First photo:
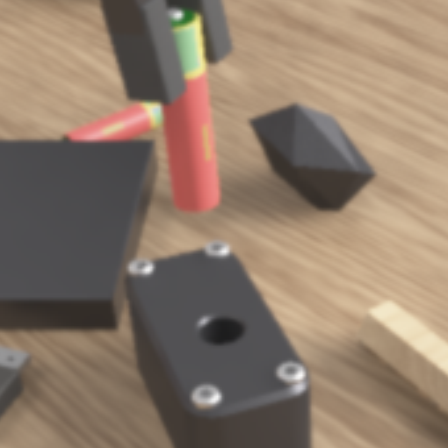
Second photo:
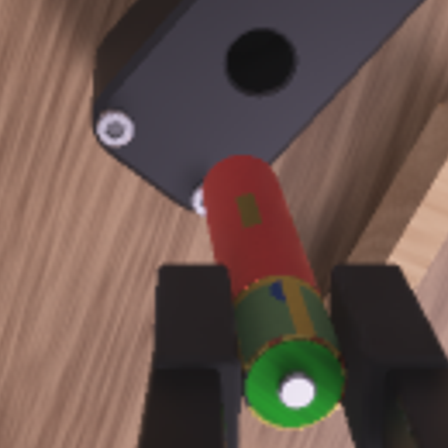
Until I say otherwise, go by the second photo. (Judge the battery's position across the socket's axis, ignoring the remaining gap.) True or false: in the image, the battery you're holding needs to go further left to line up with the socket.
False

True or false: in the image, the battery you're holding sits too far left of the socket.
True

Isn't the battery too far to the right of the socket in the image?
No
